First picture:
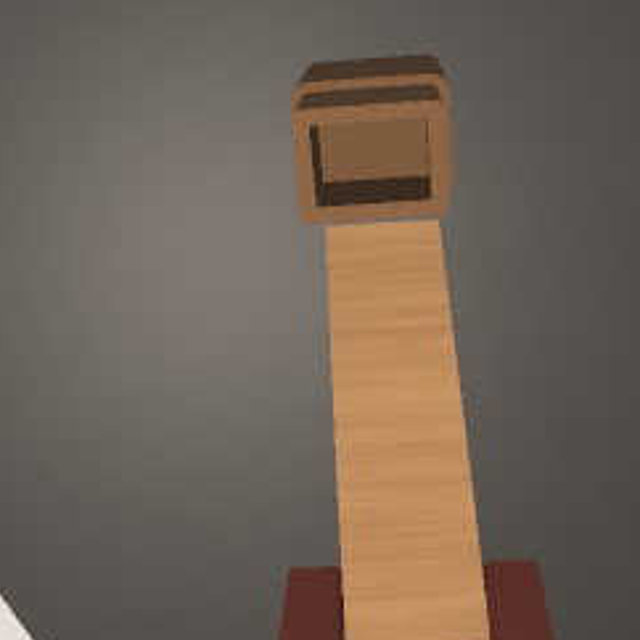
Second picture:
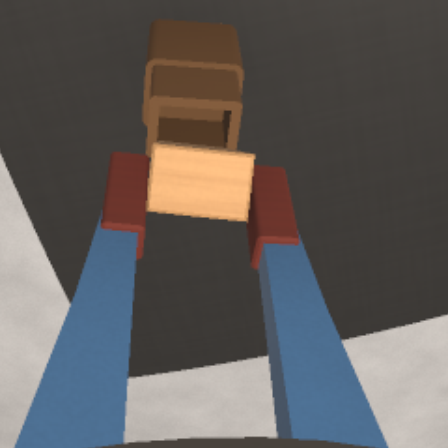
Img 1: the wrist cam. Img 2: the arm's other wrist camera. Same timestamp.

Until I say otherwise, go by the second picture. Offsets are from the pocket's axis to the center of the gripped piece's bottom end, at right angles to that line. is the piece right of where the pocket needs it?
no

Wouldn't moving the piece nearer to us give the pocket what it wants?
No

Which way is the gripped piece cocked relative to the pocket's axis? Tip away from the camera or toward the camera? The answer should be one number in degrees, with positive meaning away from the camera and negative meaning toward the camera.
32
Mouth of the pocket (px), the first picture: x=370, y=162
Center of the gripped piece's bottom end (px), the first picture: x=382, y=244
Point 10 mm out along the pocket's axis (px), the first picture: x=369, y=176
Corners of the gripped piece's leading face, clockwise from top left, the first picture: x=329, y=225, x=434, y=219, x=433, y=261, x=333, y=268
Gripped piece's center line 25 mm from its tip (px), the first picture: x=394, y=379
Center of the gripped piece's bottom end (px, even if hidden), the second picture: x=190, y=166
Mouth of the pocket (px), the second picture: x=193, y=130
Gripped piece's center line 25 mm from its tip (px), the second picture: x=192, y=170
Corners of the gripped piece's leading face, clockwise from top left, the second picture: x=161, y=142, x=222, y=149, x=218, y=188, x=157, y=182
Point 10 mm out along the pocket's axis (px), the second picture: x=193, y=149
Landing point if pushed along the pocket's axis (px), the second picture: x=188, y=110
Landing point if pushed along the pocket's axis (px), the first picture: x=384, y=197

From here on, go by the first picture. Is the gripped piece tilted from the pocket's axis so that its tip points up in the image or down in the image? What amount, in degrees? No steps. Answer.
32 deg up

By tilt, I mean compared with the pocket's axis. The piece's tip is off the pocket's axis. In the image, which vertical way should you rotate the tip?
Down
